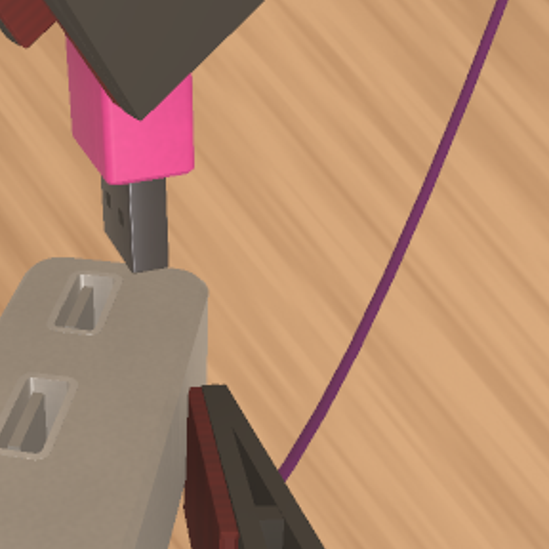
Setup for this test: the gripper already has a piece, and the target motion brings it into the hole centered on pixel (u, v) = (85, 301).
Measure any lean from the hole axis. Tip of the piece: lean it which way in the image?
Left

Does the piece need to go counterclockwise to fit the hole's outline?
No

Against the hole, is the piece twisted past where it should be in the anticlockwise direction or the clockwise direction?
anticlockwise

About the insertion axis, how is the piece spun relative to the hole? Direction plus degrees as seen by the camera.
CCW 29°

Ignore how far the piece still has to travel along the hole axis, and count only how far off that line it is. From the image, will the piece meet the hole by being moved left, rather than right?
Yes

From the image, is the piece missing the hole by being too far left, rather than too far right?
No

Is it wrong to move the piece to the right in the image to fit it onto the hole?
Yes

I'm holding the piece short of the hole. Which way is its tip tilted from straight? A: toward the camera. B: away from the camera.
A

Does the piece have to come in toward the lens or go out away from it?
out
